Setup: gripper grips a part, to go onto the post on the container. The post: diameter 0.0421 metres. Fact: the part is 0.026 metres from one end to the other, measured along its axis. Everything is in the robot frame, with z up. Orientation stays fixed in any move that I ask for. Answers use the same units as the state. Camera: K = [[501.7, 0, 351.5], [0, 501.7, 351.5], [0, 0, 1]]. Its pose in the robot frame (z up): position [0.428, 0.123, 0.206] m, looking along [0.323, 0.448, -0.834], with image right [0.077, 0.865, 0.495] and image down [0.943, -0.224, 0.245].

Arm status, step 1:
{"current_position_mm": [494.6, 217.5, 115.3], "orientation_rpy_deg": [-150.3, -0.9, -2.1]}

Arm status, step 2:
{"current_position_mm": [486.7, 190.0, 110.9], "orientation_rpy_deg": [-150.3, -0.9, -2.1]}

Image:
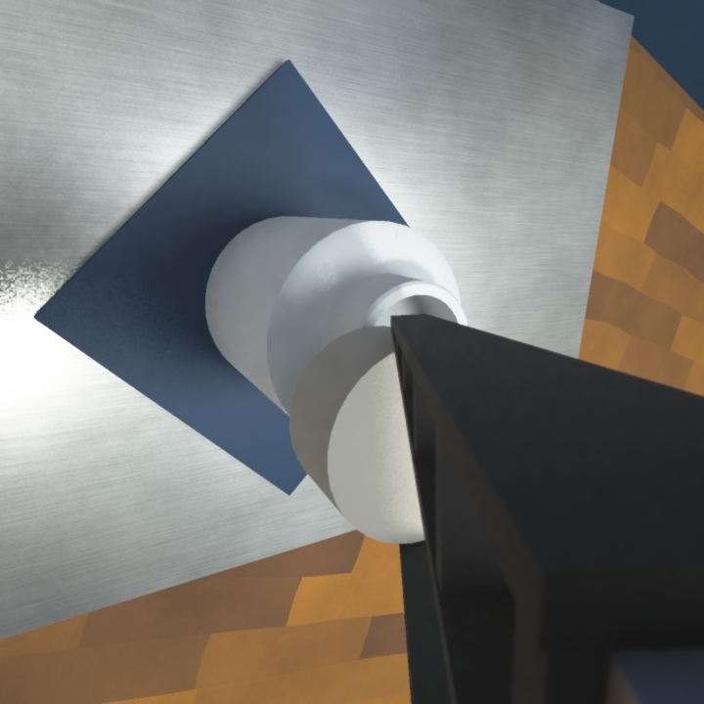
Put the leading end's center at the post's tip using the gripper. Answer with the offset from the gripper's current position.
[-11.8, 16.8, -2.8]

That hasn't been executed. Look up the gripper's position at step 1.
[494.6, 217.5, 115.3]

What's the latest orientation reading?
[-150.3, -0.9, -2.1]

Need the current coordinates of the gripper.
[486.7, 190.0, 110.9]
